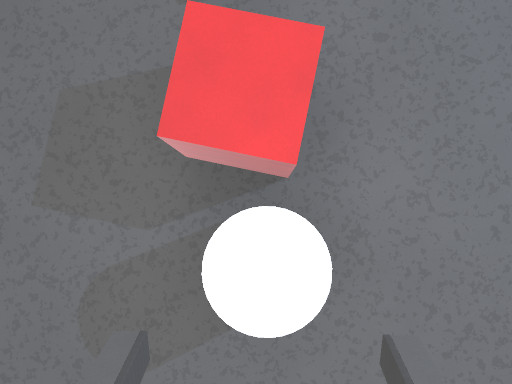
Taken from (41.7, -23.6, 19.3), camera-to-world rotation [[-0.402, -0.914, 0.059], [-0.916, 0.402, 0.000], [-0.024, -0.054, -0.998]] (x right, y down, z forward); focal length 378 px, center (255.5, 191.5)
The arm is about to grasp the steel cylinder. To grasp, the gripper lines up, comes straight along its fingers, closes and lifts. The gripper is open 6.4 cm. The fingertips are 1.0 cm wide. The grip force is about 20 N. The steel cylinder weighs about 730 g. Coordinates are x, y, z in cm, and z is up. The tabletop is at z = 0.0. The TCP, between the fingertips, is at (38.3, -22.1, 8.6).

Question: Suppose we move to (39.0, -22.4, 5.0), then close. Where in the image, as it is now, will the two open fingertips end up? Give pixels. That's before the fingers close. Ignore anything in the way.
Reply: (180, 290) and (351, 293)

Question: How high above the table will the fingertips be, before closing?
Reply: 5.0 cm

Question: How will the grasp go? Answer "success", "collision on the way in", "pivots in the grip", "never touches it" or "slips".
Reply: slips

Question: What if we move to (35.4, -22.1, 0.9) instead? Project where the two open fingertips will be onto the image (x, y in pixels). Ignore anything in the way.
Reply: (222, 344) and (356, 347)

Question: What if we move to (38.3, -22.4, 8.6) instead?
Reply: (160, 339) and (391, 343)

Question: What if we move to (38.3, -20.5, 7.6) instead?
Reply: (112, 353) and (321, 356)

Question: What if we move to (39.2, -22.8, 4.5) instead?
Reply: (190, 277) and (355, 279)

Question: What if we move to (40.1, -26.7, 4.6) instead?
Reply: (272, 217) and (439, 219)

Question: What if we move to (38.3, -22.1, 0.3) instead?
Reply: (200, 286) and (329, 287)

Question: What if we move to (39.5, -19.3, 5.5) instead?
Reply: (92, 315) and (268, 318)
